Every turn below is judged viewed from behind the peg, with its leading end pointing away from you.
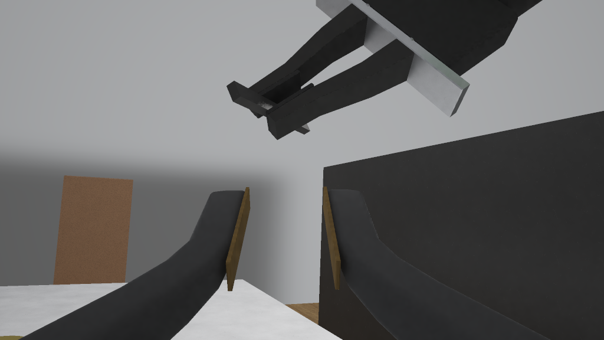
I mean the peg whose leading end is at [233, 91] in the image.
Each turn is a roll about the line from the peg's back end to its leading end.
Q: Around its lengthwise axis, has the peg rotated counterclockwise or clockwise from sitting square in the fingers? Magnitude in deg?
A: counterclockwise, 18°
